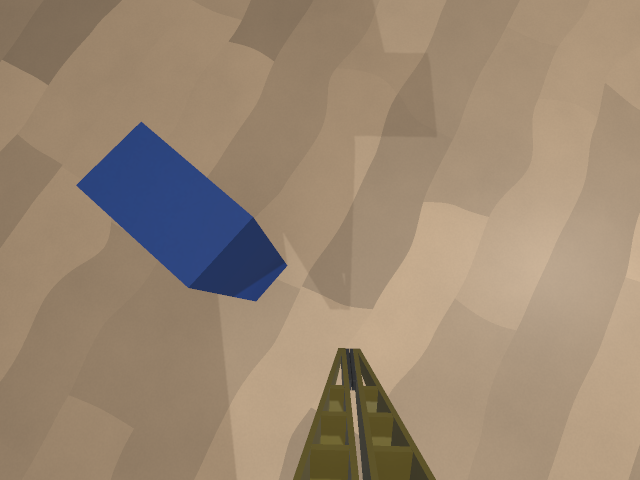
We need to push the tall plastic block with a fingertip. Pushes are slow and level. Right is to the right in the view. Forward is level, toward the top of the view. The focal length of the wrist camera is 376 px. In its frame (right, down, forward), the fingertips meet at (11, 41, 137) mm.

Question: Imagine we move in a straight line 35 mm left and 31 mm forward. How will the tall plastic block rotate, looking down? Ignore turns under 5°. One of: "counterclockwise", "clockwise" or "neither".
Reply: neither
